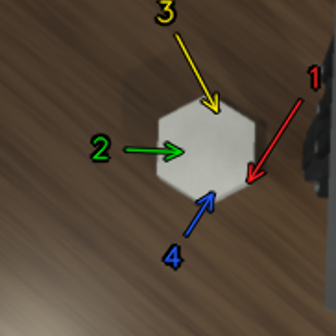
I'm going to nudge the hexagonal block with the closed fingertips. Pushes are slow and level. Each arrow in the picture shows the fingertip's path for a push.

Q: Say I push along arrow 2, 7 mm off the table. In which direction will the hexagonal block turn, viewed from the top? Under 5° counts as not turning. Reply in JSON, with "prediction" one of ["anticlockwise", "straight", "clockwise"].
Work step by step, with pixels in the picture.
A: The push goes from (126, 149) to (181, 152).
In the picture, it goes mostly right.
The center of mass is at (206, 152).
The push's line passes through the center of mass.
Pushing right, through the center of mass, slides it with almost no turn.
Answer: {"prediction": "straight"}
